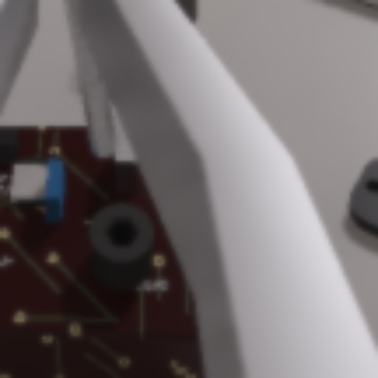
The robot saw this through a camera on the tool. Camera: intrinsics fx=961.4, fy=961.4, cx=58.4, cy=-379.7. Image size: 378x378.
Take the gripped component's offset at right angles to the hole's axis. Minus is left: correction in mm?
2.3 mm
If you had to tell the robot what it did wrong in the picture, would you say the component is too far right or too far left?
I'd say it's too far left.
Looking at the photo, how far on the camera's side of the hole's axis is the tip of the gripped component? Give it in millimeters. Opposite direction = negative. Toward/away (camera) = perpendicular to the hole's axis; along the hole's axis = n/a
-5.5
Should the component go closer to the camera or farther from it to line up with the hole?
Closer
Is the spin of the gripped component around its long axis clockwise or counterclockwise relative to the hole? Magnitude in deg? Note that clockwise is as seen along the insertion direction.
Can't tell exactly from this view: probably between 0 deg and 34 deg counterclockwise. A closer look or another angle would help.
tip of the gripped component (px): (105, 148)
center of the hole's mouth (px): (121, 231)
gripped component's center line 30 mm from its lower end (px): (80, 16)
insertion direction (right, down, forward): [0.06, 0.96, 0.29]
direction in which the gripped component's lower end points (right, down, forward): [0.16, 0.95, 0.26]
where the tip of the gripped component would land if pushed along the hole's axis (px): (108, 206)
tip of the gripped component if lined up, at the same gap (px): (118, 172)
